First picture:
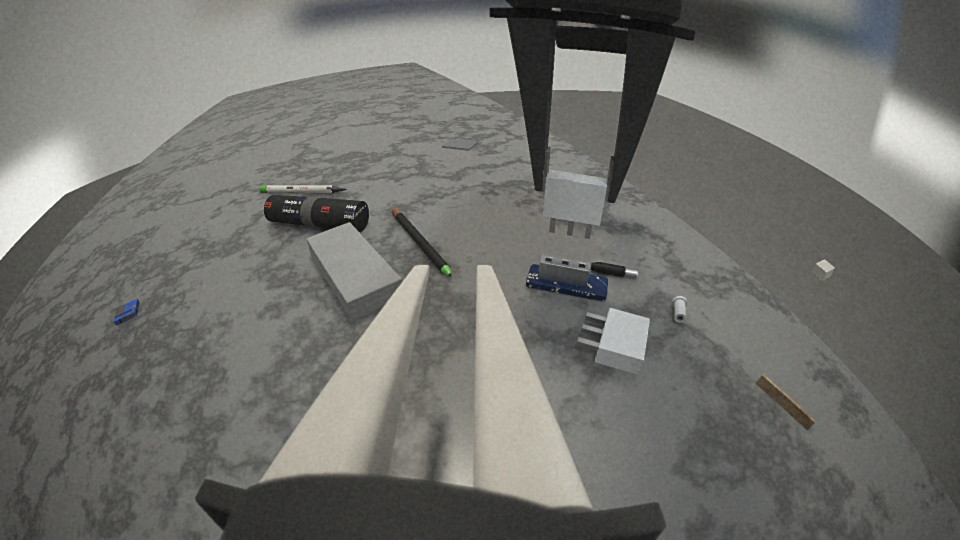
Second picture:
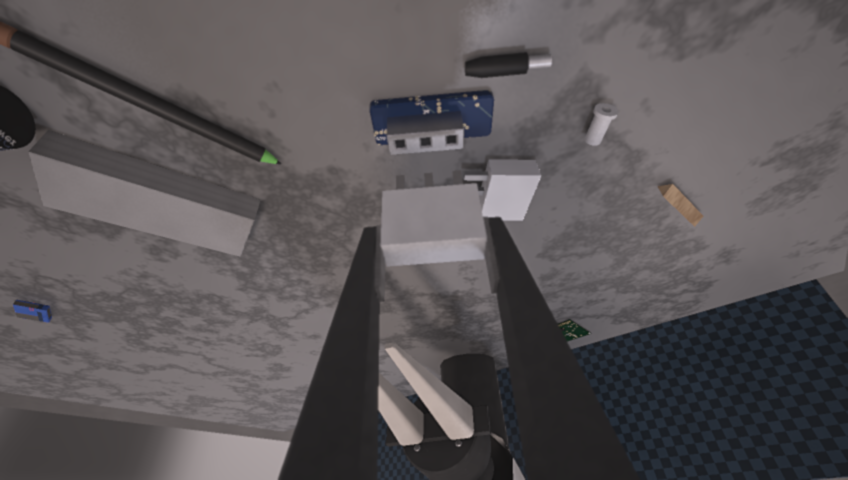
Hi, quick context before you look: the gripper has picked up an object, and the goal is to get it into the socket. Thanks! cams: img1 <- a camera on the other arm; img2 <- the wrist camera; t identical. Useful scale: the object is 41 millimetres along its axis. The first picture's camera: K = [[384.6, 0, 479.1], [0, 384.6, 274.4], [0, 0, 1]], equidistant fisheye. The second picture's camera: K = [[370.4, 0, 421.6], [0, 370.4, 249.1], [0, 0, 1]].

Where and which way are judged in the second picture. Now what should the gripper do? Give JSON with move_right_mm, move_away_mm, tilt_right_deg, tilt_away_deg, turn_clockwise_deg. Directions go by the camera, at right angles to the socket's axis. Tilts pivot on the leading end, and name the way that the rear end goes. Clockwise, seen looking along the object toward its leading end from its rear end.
{"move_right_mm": 0.0, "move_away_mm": 0.0, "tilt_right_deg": 0, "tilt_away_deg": 0, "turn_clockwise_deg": 0}
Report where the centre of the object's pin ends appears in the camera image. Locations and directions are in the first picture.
(569, 234)
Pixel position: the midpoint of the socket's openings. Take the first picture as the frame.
(565, 261)
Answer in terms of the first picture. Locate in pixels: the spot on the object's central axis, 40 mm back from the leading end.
(577, 178)
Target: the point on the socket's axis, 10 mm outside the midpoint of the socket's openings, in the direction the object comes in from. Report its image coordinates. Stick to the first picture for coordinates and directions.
(567, 250)
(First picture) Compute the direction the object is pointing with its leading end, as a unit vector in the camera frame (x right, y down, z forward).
[0.00, 0.80, 0.61]
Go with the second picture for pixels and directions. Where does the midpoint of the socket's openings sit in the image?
(425, 142)
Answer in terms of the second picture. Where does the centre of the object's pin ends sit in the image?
(428, 176)
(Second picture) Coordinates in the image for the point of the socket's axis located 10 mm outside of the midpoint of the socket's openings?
(427, 156)
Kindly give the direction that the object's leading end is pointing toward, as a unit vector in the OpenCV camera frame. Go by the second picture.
[-0.04, -0.80, 0.60]
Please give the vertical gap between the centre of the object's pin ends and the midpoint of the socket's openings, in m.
0.0227 m
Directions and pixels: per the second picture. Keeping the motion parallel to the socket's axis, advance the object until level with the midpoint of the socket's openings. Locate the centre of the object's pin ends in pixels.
(425, 142)
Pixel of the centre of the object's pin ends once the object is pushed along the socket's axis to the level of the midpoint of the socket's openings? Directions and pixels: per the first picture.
(565, 261)
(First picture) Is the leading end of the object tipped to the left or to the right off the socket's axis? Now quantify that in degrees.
0°
